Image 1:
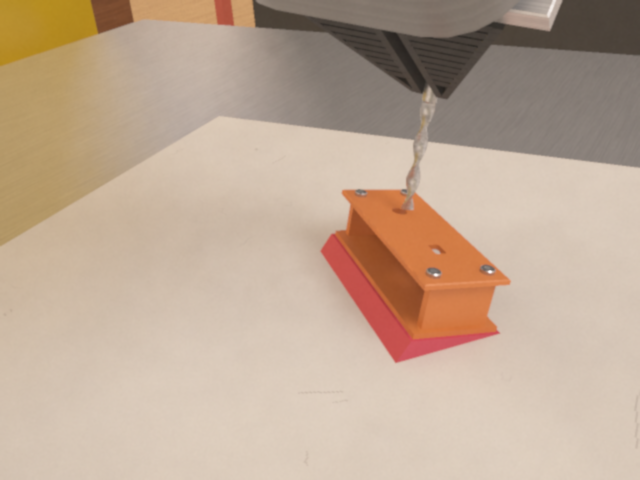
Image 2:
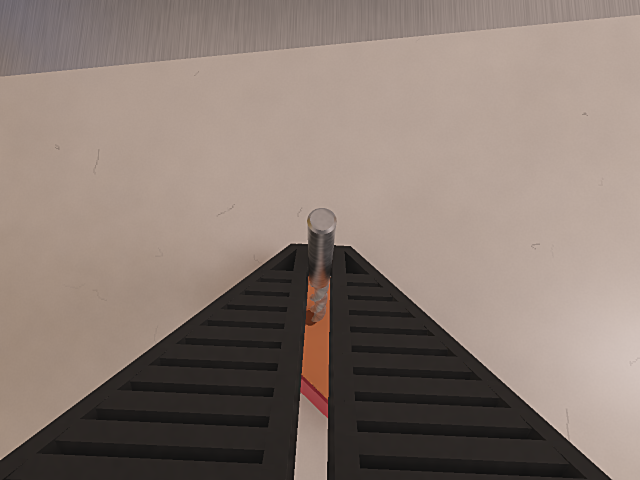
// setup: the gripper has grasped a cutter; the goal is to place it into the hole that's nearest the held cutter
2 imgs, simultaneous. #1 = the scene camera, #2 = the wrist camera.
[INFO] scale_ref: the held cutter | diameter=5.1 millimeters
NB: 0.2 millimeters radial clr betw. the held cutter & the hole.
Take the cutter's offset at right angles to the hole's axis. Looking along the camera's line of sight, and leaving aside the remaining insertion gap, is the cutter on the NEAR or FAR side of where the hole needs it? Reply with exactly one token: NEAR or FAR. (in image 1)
NEAR
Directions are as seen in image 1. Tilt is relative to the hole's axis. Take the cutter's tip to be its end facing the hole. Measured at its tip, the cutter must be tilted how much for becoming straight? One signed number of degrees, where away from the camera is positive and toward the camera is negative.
+6°
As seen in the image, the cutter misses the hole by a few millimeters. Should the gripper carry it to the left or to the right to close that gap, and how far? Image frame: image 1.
To the left, 2 mm
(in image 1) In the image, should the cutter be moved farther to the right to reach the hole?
No
